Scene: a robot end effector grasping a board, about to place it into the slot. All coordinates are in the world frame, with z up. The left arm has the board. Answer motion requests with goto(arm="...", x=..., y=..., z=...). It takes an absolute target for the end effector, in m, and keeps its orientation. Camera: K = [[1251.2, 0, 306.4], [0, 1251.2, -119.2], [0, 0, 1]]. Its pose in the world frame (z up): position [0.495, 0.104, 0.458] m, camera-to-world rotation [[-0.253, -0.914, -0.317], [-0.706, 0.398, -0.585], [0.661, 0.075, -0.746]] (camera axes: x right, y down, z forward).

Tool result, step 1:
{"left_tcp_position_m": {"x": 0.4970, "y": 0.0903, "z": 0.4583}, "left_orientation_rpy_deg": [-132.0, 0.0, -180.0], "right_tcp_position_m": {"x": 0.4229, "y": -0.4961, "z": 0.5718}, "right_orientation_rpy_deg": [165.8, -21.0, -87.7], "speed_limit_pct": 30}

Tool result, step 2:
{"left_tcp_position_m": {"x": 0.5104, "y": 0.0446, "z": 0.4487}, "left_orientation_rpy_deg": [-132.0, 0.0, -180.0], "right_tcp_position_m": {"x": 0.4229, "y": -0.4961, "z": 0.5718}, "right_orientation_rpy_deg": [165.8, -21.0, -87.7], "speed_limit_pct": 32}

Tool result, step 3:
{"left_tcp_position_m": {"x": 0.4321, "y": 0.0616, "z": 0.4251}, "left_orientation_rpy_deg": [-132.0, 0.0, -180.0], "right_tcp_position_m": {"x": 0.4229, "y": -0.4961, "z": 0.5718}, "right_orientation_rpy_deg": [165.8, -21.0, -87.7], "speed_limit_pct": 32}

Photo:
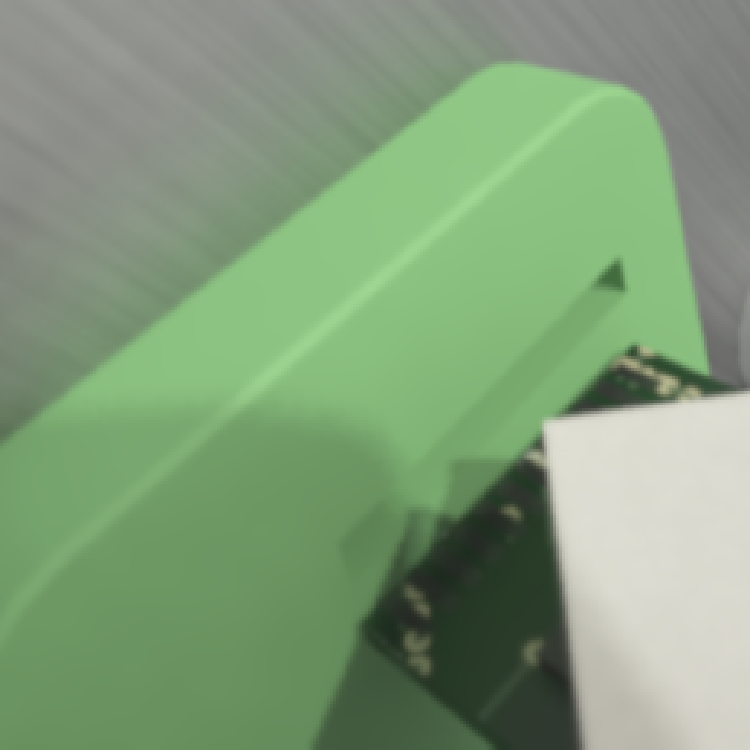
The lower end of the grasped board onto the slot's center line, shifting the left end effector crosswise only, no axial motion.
goto(arm="left", x=0.4366, y=0.0604, z=0.4251)
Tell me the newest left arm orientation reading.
[-132.0, 0.0, -180.0]
